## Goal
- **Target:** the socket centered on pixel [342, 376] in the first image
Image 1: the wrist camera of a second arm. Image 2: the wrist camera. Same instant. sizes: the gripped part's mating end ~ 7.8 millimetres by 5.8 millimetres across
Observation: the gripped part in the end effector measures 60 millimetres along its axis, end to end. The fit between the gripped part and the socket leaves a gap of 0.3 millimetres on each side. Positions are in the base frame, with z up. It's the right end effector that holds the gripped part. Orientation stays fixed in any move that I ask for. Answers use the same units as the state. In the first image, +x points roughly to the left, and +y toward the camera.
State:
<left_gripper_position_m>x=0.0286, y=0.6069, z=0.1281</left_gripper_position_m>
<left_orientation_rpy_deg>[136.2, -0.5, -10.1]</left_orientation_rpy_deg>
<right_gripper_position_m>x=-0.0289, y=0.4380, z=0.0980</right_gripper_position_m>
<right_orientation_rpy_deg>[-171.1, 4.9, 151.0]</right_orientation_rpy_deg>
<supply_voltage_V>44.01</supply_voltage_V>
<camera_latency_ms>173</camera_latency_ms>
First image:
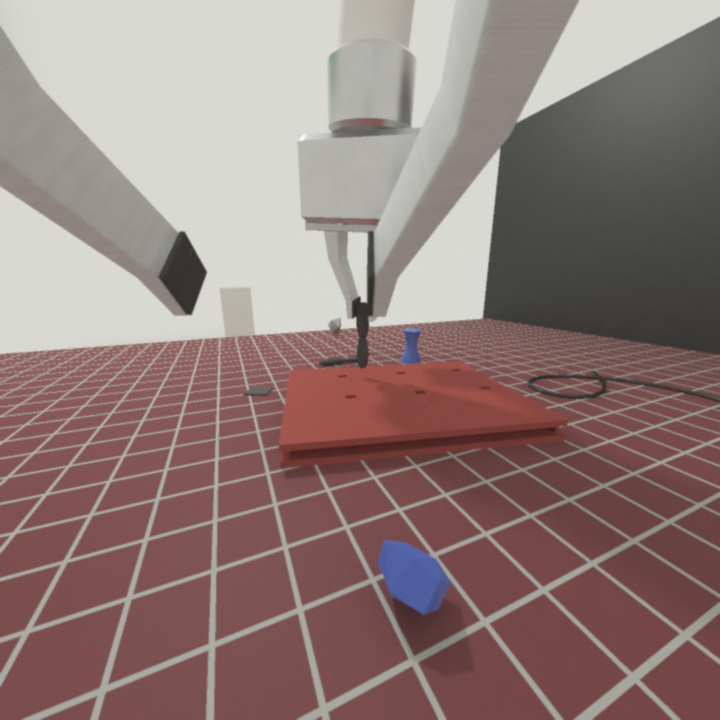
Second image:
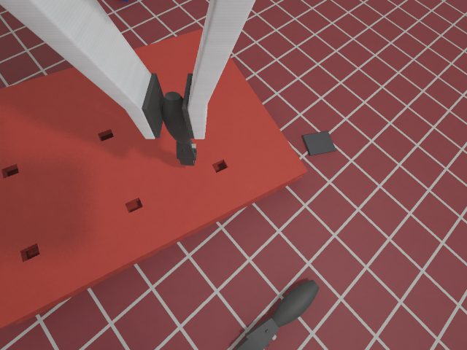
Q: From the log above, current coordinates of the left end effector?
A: x=0.0286, y=0.6069, z=0.1281

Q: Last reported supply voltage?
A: 44.01 V

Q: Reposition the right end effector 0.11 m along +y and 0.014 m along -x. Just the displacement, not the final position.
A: x=-0.0140, y=0.1100, z=0.0000
